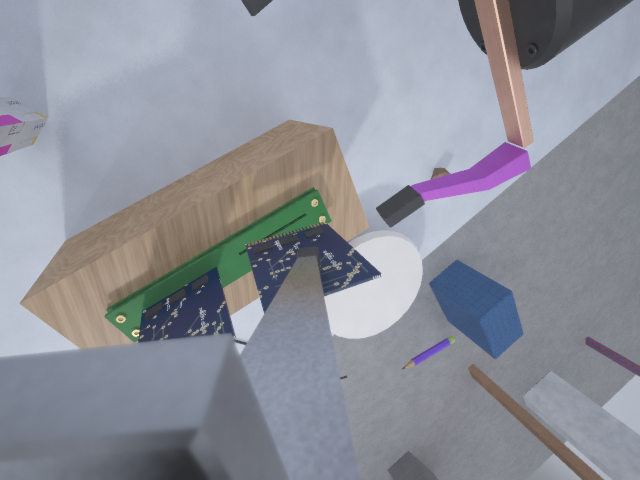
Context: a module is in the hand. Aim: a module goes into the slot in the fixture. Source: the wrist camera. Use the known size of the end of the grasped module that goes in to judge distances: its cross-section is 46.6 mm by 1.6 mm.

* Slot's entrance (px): (273, 233)
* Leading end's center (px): (286, 233)
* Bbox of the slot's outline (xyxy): [238, 212, 306, 255]
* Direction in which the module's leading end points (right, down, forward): [-0.31, -0.35, 0.88]
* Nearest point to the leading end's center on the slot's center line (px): (280, 243)
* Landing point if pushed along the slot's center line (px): (278, 225)
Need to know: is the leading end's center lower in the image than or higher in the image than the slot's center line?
Higher
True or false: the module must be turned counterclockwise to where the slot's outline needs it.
True
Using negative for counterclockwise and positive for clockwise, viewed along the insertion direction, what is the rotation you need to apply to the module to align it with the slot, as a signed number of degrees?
-15°
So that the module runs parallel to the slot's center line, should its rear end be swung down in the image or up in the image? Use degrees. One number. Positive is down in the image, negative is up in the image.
3
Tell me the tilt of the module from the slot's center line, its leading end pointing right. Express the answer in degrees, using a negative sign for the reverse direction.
5
